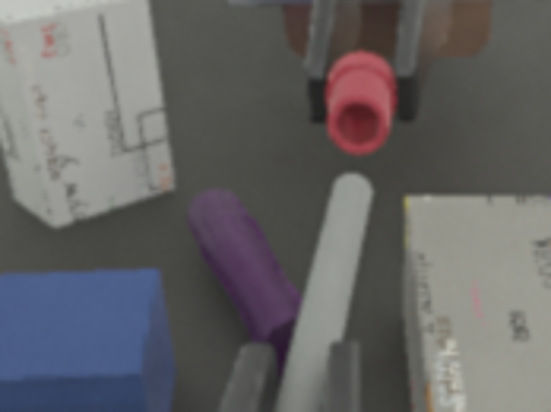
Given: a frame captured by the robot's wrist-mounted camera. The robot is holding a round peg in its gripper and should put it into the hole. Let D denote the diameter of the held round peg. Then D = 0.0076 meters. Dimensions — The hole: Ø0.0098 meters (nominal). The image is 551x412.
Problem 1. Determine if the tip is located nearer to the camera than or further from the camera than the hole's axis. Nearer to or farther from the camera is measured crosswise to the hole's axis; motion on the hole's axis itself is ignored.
Further
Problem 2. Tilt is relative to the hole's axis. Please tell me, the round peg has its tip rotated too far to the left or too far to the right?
Too far to the right.
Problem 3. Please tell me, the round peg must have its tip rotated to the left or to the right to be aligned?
To the left.
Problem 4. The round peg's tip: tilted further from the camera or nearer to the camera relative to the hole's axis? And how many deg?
3 degrees nearer
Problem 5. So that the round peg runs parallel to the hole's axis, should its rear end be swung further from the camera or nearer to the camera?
Nearer
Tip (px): [352, 191]
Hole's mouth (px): [358, 125]
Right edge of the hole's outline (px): [379, 128]
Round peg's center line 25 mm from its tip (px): [337, 257]
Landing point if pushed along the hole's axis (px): [359, 134]
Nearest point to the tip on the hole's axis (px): [351, 182]
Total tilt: 5 degrees
